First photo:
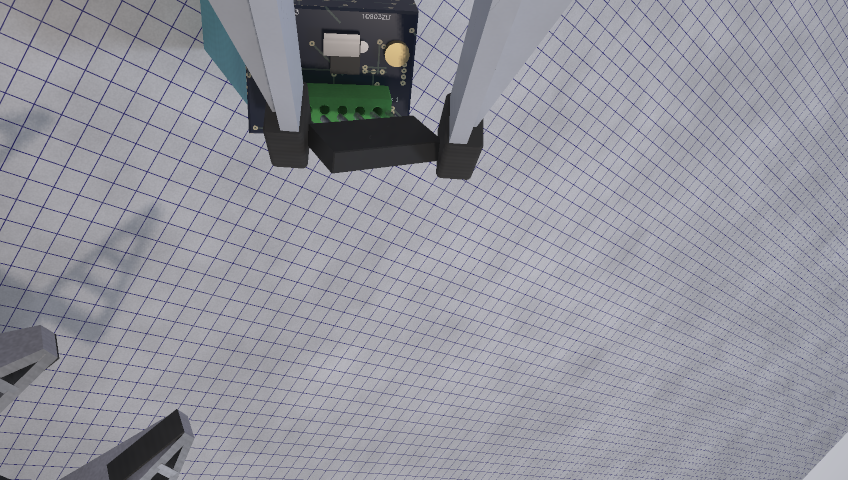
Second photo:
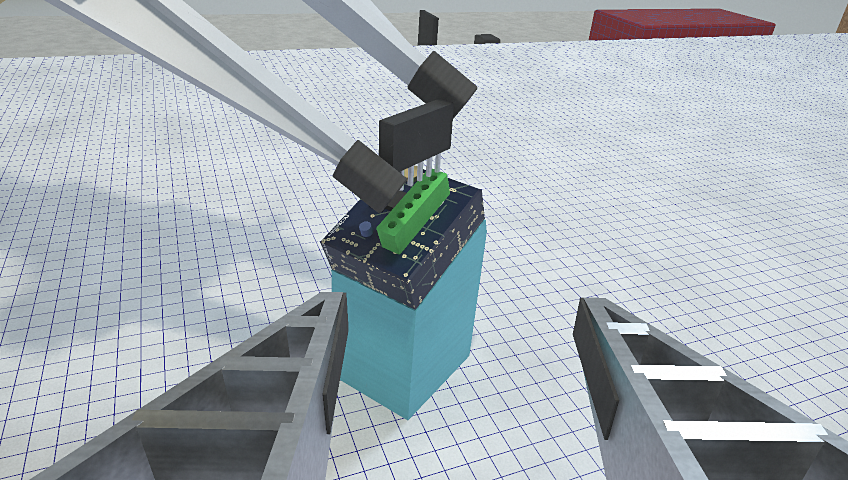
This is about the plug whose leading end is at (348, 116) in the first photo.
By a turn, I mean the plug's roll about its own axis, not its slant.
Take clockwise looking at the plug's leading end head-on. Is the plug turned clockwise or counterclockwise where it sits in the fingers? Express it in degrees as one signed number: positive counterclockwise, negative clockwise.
3

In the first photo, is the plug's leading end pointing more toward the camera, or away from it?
Away

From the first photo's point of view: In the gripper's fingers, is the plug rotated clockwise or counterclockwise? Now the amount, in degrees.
Clockwise, 3°

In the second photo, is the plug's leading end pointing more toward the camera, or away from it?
Away
